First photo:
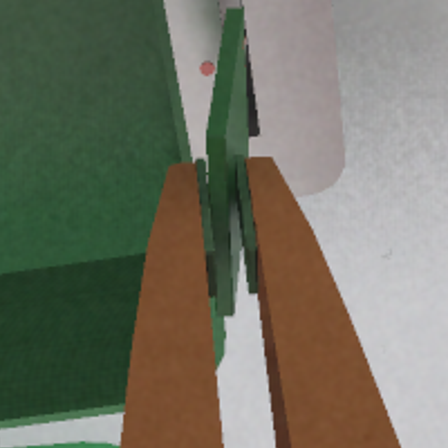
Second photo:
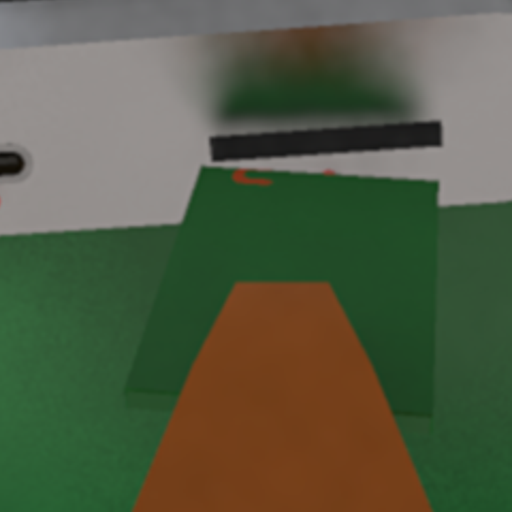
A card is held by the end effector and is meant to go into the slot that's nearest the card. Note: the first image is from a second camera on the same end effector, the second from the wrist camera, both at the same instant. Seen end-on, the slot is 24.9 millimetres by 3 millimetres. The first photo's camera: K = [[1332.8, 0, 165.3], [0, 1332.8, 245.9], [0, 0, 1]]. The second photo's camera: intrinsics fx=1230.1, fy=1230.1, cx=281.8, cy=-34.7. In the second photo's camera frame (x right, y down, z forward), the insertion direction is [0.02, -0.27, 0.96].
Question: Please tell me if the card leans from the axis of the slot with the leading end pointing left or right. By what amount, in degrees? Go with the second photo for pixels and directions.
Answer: 6° right
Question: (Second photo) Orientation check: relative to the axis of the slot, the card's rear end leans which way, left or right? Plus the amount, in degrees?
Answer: 6° left
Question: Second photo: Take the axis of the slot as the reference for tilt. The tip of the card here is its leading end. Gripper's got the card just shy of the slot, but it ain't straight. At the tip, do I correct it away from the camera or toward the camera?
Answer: Away
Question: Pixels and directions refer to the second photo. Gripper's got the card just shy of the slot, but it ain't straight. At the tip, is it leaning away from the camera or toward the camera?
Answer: Toward
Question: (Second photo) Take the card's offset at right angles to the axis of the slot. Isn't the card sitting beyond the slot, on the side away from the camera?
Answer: Yes
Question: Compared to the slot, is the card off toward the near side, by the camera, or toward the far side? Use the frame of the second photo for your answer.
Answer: Toward the far side, 0.7 mm.
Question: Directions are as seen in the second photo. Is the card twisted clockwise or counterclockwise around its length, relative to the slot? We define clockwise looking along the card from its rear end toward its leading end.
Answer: Clockwise
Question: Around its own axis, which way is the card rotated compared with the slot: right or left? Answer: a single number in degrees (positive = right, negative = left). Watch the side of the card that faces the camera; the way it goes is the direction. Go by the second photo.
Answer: 5
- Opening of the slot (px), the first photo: [239, 62]
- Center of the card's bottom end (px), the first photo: [238, 92]
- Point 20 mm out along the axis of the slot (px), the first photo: [252, 151]
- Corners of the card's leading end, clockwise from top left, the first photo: [226, 6], [243, 6], [249, 171], [234, 171]
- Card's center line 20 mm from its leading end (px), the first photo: [228, 173]
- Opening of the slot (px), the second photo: [325, 141]
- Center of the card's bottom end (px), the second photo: [318, 180]
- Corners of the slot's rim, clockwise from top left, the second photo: [208, 136], [441, 120], [443, 146], [211, 162]
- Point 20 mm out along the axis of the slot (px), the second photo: [327, 230]
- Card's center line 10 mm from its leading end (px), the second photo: [307, 240]
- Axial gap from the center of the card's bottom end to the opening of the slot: 8.1 mm
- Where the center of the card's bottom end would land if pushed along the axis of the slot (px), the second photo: [318, 147]
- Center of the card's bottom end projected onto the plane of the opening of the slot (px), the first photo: [233, 58]
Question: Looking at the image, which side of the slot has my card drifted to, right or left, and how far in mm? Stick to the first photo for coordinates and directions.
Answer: Left, 0.6 mm
